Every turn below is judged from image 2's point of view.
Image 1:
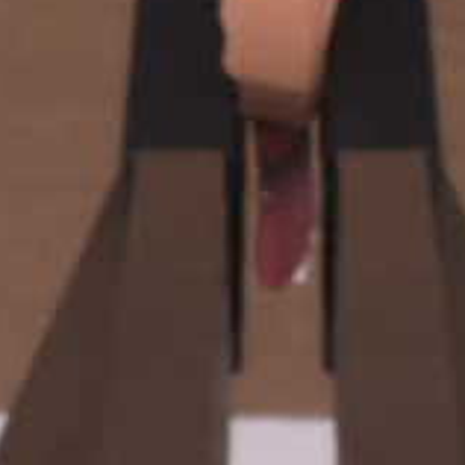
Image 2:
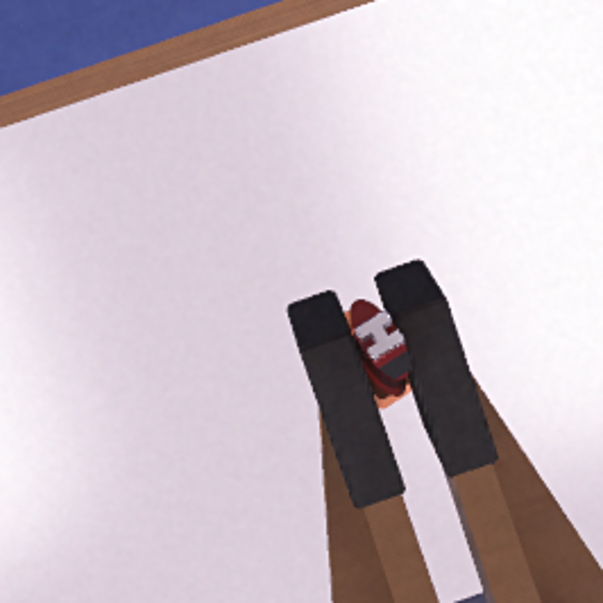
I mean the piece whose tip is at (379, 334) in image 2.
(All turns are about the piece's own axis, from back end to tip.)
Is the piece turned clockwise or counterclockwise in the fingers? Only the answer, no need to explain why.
counterclockwise
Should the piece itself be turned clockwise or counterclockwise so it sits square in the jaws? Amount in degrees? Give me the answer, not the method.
clockwise, 13 degrees
